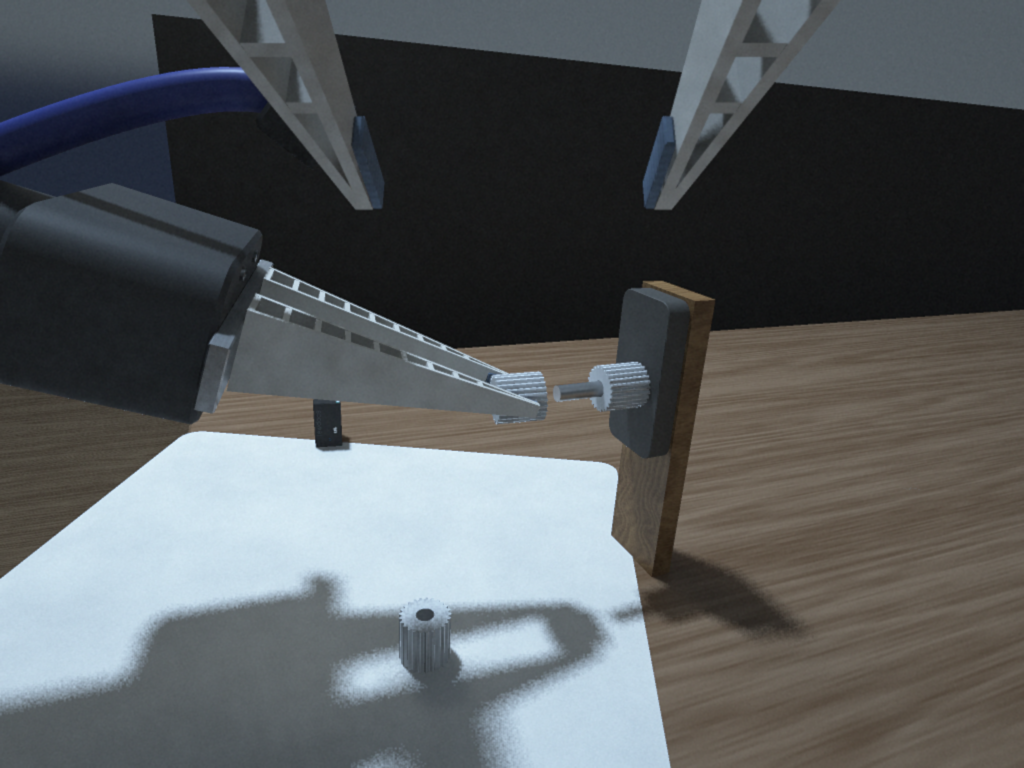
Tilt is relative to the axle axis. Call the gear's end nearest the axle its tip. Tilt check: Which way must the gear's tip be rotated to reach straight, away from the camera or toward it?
The tip must be rotated 10° away from the camera.

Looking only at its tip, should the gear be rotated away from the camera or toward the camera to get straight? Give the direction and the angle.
Away from the camera, 10°

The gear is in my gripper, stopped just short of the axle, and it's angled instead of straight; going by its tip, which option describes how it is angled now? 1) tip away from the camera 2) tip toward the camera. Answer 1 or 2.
2

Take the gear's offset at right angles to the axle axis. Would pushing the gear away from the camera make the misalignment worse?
No

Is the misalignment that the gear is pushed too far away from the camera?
No
